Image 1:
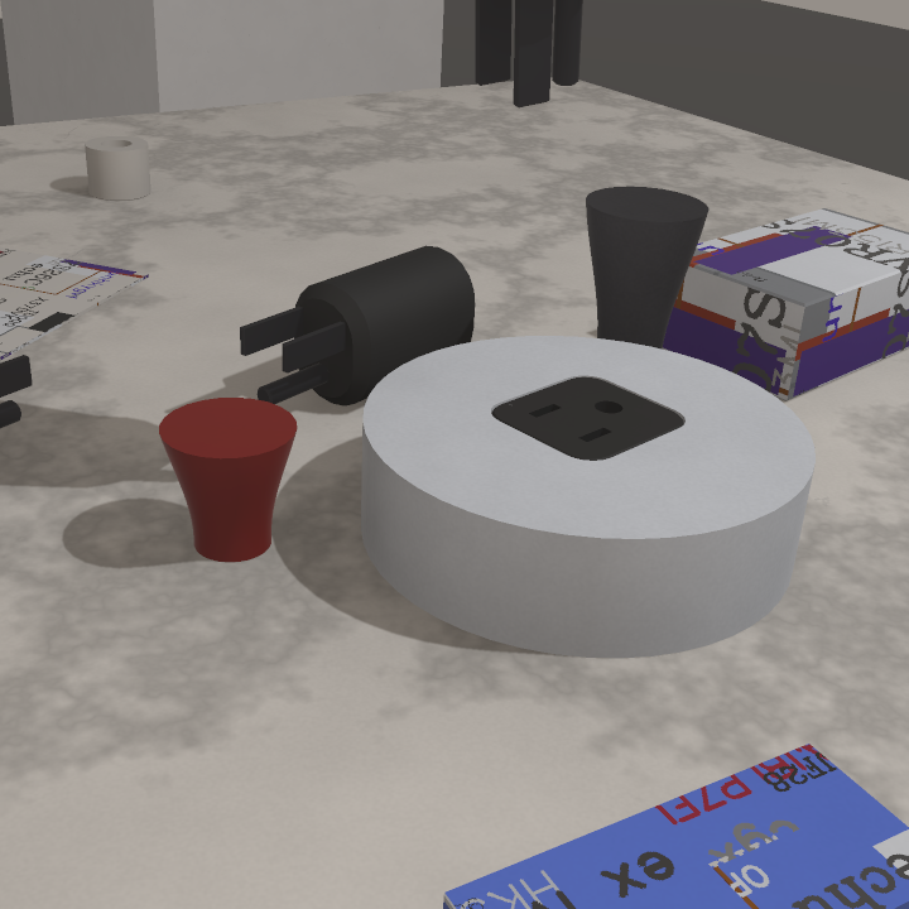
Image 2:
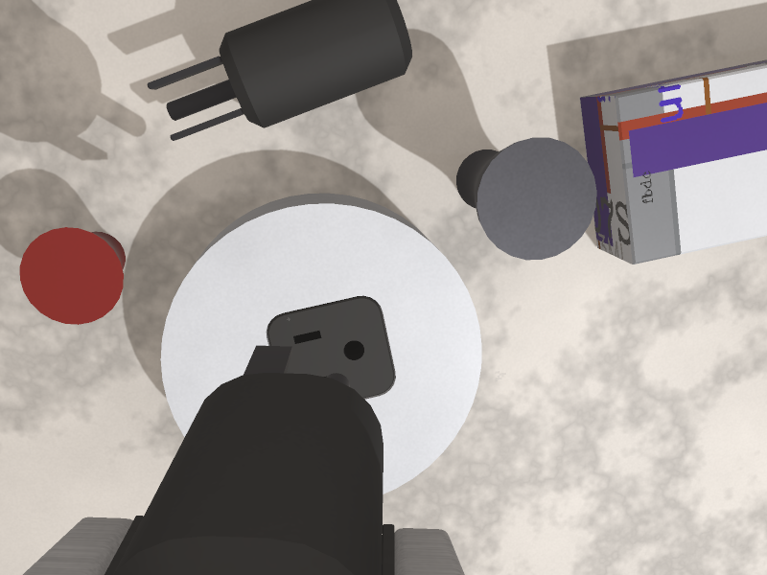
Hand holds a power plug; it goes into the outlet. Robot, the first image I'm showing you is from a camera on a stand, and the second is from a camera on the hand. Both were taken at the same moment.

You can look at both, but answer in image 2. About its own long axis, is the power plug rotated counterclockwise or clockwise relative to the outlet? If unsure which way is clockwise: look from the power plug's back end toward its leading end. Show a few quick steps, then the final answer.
Across its leading end, its midline runs from (257, 381) to (349, 384)
Matched to the outlet, that would run from (259, 390) to (348, 374)
So it's rolled about 13° clockwise
Answer: clockwise
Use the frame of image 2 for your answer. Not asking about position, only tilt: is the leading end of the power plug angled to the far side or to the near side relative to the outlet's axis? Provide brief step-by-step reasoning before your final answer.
Leading end at (303, 382)
30 mm back along its center line: (279, 477)
If it were straight, that would be at (304, 460)
The difference has a component of 15.2 px to the far side
At about 6.54 px/mm, that's 15.2 / 6.54 = 2.3 mm
Its back end leans asin(2.3 / 30) = 4° that way, so its leading end points to the near side
Answer: near side
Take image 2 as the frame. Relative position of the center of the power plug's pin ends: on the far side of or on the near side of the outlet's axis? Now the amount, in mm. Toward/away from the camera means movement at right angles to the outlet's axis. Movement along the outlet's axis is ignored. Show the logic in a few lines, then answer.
Image 2: leading end at (303, 382), outlet at (332, 355)
Image 1: leading end at (537, 88), outlet at (588, 415)
Let g be the gap along the axis, d the offset away from image 2's camera, and s the offset to the right in image 2
s ≈ -6.4 mm
In image 2 it looks 4.2 mm out along the axis: 0.33 g + 0.94 d + 0.05 s = 4.2
In image 1 it looks 55.5 mm out along the axis: 0.9 g - 0.32 d + 0.29 s = 55.5
Solving: g = 58.2 mm, d = -15.6 mm
Answer: near side, 15.6 mm
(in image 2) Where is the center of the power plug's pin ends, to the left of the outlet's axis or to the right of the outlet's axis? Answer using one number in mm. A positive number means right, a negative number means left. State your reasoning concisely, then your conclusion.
Leading end at (303, 382), outlet at (332, 355)
Gap along the axis ≈ 58.0 mm
Pushed straight in, it lands at (303, 300)
Its miss has a component of 24.9 px left
Scale that way ≈ 3.89 px/mm
Offset = 24.9 / 3.89 = 6.4 mm
Answer: -6.4
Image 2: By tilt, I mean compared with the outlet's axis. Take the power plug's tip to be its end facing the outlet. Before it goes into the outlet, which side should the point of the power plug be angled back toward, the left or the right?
It should be angled back toward the left.
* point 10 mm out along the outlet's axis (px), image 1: (593, 366)
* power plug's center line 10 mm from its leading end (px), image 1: (538, 29)
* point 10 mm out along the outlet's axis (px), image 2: (333, 368)
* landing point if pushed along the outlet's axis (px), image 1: (513, 391)
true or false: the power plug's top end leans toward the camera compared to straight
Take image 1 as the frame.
true
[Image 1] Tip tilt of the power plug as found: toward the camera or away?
As found, the tip is tilted 8° away from the camera.
